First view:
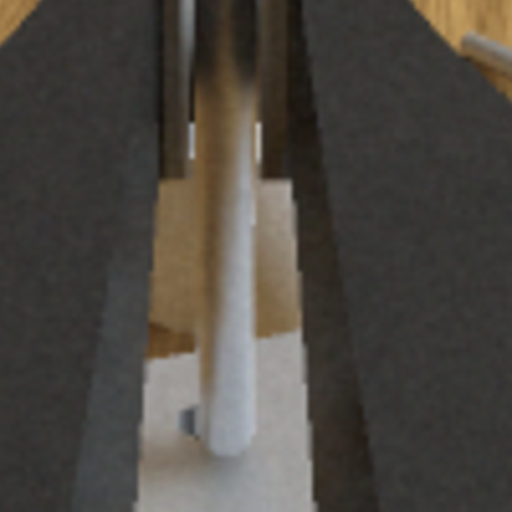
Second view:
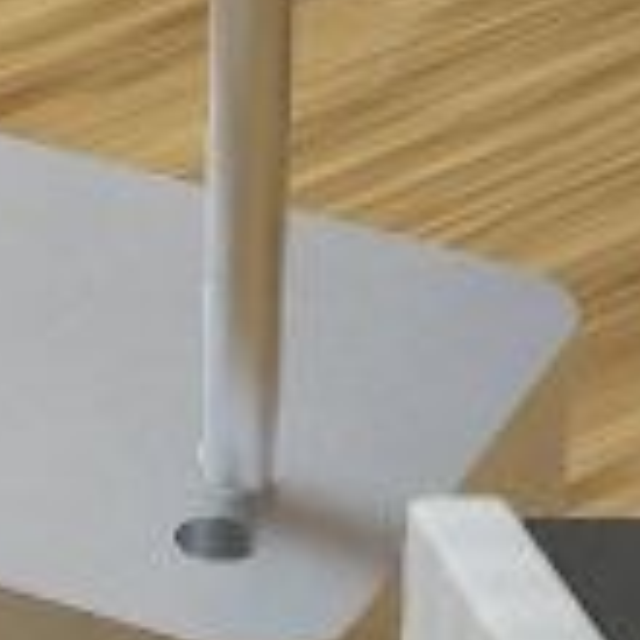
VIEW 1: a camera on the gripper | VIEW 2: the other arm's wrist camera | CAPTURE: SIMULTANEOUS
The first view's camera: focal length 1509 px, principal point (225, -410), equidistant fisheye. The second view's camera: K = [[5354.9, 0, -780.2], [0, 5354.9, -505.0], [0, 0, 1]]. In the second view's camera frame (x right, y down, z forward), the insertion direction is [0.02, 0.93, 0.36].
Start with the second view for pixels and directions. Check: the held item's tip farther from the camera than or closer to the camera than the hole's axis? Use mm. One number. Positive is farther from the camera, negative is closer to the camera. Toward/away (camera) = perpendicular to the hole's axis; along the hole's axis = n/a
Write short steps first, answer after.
The second view: tip at (241, 493), hole at (216, 539)
The first view: tip at (225, 451), hole at (203, 420)
Let g be the gap along the axis, d the offset away from the second view's camera, and s the offset to the right in the second view
s ≈ 1.3 mm
In the second view it looks 2.7 mm out along the axis: 0.85 g + 0.53 d = 2.7
In the first view it looks -2.9 mm out along the axis: 0.77 g - 0.53 d - 0.35 s = -2.9
Solving: g = 0.2 mm, d = 4.8 mm
Final answer: 4.8
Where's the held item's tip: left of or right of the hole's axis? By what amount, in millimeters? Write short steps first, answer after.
Tip at (241, 493), hole at (216, 539)
Gap along the axis ≈ 0.2 mm
Pushed straight in, it lands at (241, 496)
Its miss has a component of 22.2 px right
Scale that way ≈ 17.71 px/mm
Offset = 22.2 / 17.71 = 1.3 mm
Final answer: Right, 1.3 mm
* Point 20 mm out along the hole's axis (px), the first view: (191, 239)
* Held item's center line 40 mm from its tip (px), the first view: (225, 48)
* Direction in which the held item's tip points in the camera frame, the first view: [0.00, 0.99, 0.15]
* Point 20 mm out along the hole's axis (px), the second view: (234, 230)
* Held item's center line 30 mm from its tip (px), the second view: (251, 20)
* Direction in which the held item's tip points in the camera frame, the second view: [0.04, 0.95, 0.32]
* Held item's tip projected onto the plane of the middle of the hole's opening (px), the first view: (225, 452)
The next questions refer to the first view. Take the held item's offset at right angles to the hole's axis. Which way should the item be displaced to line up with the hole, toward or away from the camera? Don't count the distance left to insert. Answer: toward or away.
away
